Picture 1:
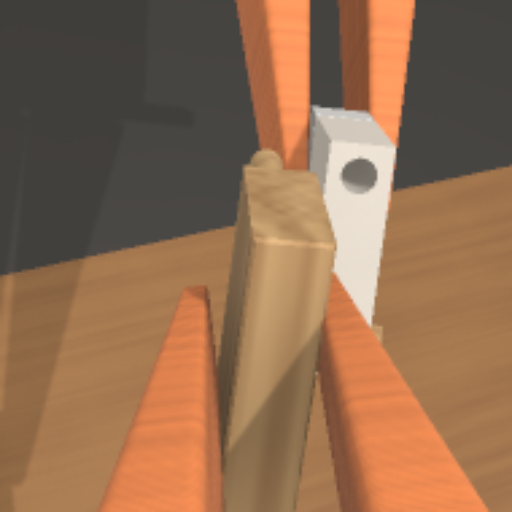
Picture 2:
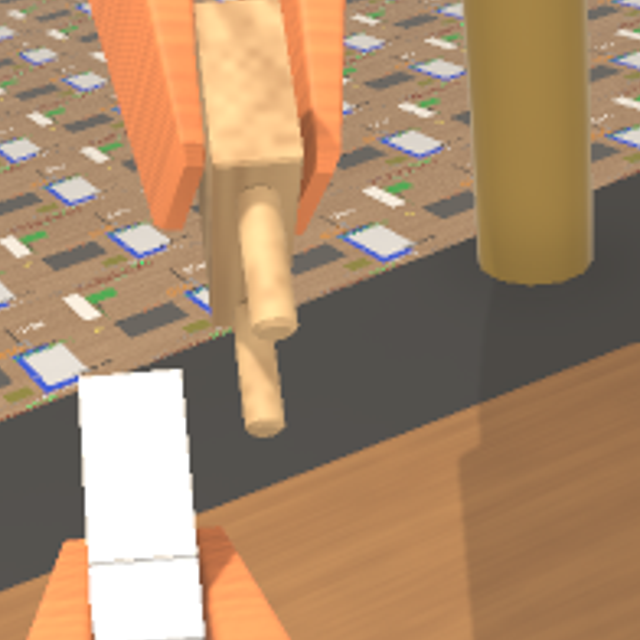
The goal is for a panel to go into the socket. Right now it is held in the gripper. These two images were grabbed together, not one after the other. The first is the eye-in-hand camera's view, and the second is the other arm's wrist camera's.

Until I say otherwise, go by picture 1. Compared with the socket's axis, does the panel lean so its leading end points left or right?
Right
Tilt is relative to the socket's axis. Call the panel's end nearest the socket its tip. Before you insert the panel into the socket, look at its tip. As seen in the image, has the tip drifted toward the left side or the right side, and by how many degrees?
The right side, 3 degrees
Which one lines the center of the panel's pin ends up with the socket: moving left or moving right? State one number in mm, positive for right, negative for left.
+12
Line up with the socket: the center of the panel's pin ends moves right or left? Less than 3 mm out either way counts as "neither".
Right
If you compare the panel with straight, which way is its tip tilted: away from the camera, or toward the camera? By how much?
Toward the camera, 6 degrees
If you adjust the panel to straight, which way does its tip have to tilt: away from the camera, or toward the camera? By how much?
Away from the camera, 6 degrees
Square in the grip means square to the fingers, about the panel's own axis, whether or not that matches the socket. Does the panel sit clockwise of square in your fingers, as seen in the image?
Yes
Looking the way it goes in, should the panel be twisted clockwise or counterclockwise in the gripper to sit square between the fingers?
It should be twisted counterclockwise in the gripper.
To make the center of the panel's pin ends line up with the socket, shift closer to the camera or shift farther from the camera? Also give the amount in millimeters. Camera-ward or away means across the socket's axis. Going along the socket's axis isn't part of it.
Farther, 7 mm
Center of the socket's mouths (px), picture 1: (347, 260)
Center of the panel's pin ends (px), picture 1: (254, 246)
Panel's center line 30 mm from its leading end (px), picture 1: (268, 363)
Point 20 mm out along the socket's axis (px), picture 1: (371, 315)
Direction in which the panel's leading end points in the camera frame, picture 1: [-0.08, -0.25, 0.97]
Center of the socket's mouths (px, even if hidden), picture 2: (137, 423)
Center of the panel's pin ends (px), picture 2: (270, 386)
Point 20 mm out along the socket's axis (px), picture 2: (124, 245)
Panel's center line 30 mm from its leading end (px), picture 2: (239, 145)
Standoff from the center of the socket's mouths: 2 mm
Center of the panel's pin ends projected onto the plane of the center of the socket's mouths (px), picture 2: (272, 408)
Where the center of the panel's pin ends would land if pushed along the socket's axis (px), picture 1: (253, 241)
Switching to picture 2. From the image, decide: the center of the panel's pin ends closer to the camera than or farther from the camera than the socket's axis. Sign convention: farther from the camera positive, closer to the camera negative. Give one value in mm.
-1
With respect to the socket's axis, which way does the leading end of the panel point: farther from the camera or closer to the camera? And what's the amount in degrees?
Closer, 7°
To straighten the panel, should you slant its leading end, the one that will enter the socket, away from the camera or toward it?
away
